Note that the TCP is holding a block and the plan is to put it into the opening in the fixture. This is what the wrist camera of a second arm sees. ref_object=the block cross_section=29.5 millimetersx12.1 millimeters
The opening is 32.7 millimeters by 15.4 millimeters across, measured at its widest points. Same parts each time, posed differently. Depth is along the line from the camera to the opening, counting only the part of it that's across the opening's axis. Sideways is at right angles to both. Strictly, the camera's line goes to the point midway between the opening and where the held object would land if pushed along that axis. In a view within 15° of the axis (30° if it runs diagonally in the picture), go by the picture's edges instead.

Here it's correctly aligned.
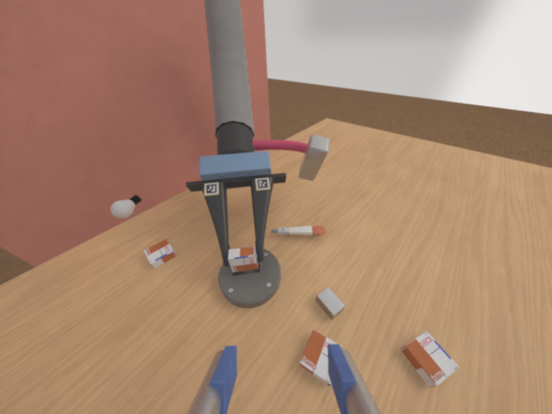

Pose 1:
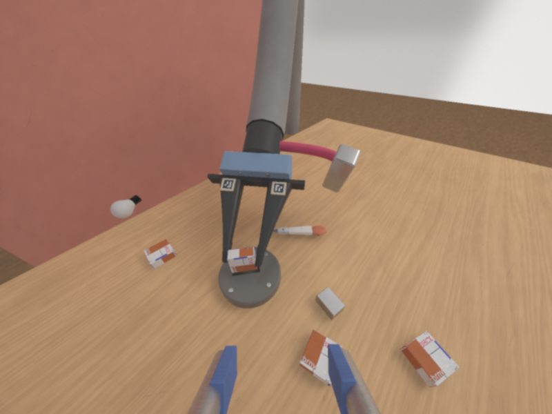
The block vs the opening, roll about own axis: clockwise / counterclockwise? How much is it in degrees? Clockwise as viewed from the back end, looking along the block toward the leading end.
0°
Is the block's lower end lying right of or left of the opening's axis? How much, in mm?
left, 0.9 mm
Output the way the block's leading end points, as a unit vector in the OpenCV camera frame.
[0.02, 0.73, 0.68]
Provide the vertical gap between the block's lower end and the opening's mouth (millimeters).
3.0 mm

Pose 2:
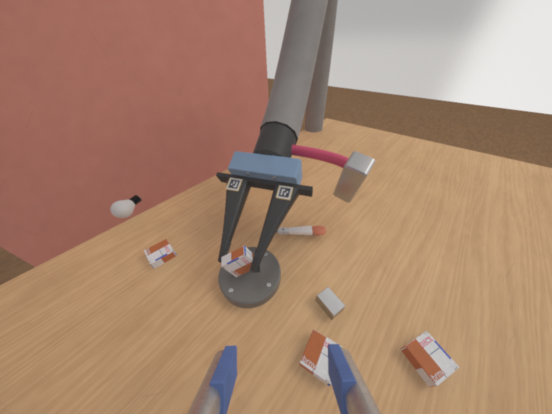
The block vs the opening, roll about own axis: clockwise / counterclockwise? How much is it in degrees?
counterclockwise, 4°
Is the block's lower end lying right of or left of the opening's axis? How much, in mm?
right, 1.4 mm
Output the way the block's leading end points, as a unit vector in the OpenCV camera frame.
[0.42, 0.63, 0.65]
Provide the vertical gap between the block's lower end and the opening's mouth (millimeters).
9.0 mm

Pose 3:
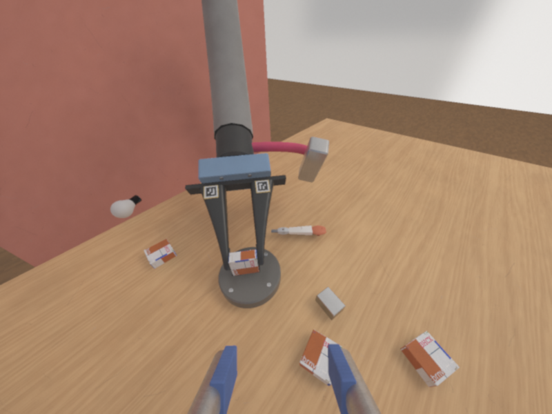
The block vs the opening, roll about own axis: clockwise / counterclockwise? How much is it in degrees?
0°
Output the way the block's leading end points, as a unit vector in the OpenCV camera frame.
[0.02, 0.73, 0.69]
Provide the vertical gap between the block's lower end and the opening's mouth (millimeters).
3.1 mm

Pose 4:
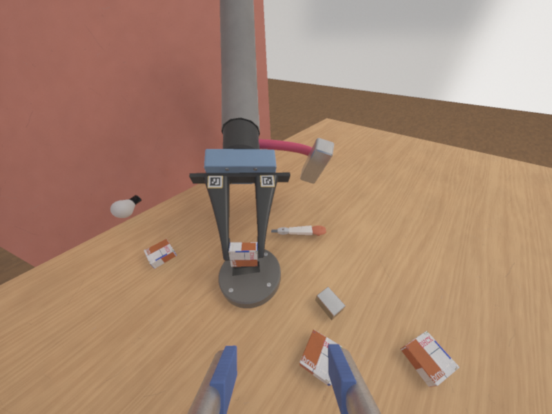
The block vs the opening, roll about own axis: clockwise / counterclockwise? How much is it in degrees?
clockwise, 4°
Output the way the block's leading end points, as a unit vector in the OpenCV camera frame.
[-0.07, 0.76, 0.65]
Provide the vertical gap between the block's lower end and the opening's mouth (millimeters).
11.7 mm

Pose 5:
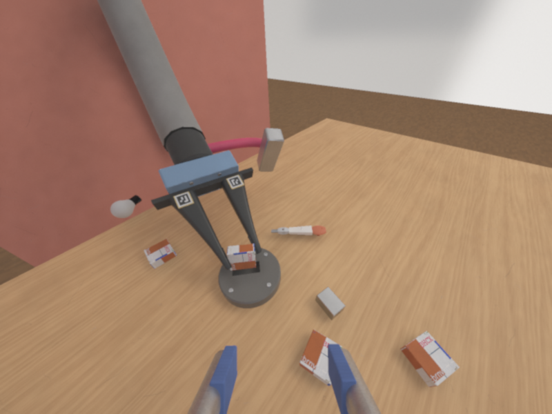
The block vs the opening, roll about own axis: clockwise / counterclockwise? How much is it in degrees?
counterclockwise, 1°
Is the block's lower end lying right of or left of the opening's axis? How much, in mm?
left, 2.0 mm
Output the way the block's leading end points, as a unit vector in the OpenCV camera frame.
[-0.01, 0.80, 0.60]
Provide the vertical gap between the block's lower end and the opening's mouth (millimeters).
4.5 mm

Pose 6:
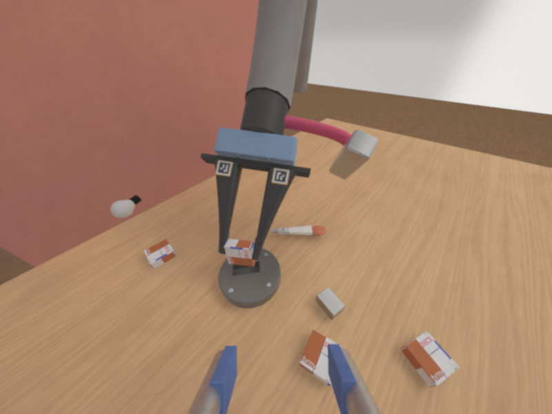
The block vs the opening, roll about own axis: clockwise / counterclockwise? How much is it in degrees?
clockwise, 18°
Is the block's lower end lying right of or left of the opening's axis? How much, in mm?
left, 1.2 mm
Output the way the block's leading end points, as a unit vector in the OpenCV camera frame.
[0.05, 0.82, 0.58]
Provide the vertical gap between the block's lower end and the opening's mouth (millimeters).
13.2 mm

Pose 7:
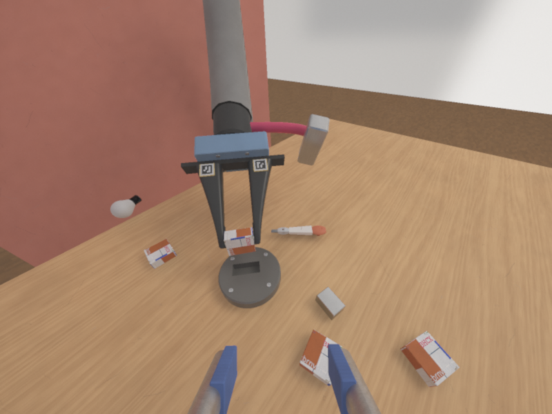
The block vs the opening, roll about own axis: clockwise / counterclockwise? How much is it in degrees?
counterclockwise, 3°
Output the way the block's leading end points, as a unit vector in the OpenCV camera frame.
[0.02, 0.73, 0.69]
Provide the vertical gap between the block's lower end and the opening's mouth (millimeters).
25.8 mm
